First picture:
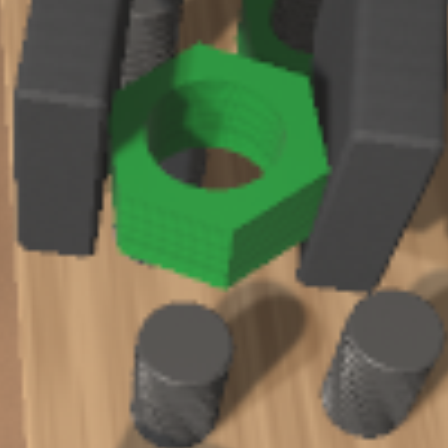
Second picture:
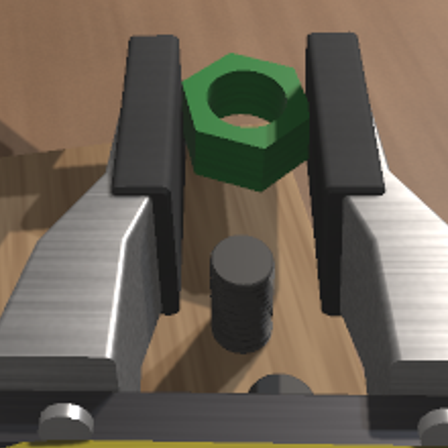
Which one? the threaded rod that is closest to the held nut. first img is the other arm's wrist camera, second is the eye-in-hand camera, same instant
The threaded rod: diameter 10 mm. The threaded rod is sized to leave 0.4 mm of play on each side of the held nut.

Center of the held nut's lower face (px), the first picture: (208, 198)
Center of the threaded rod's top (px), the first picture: (185, 341)
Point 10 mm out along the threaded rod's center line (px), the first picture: (193, 290)
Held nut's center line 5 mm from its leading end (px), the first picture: (212, 161)
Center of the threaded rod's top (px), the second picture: (242, 259)
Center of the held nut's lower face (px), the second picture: (243, 142)
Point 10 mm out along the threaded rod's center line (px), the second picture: (242, 213)
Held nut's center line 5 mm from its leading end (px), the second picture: (245, 116)
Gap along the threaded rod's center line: 24.5 mm
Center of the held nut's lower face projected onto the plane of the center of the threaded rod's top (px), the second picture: (242, 260)
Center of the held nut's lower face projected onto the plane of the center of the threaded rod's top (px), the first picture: (185, 340)

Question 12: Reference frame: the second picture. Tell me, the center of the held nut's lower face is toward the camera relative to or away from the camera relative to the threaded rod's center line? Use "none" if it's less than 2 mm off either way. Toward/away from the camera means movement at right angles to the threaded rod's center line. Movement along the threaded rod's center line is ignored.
none

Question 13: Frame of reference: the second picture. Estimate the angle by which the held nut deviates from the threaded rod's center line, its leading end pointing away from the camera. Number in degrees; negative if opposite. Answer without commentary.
1

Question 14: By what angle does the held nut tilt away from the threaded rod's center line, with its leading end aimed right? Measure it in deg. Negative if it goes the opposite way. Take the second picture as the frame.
-2

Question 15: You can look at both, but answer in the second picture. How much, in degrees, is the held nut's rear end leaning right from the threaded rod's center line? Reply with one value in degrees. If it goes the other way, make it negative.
2

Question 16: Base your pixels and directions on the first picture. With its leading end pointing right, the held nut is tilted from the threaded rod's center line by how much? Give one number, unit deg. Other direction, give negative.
2
